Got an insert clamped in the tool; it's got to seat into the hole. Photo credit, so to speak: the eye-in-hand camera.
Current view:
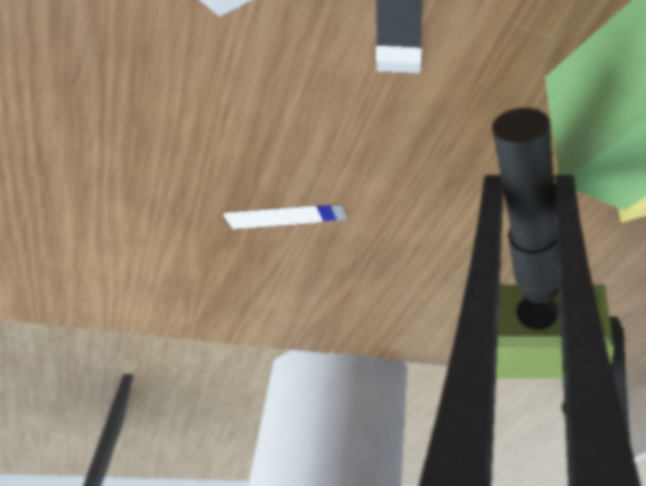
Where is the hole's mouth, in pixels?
(537, 311)
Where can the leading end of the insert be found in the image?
(541, 287)
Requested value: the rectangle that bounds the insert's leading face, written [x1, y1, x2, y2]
[522, 272, 559, 303]
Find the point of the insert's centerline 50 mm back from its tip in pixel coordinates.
(524, 150)
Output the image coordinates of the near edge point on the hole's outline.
(537, 329)
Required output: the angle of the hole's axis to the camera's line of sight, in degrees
37°
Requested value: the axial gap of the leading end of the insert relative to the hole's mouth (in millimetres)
8.2 mm
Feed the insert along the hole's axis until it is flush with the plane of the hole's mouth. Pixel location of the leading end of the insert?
(540, 306)
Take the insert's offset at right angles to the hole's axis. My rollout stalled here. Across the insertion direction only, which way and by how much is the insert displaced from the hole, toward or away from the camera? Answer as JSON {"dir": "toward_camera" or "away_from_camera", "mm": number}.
{"dir": "away_from_camera", "mm": 1.8}
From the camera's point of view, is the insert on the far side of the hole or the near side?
The far side
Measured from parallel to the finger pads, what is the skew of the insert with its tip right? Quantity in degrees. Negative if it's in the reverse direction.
5
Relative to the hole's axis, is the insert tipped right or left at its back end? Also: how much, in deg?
left, 5°
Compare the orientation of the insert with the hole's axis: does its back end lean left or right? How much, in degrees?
left, 5°
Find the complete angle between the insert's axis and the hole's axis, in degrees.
5°
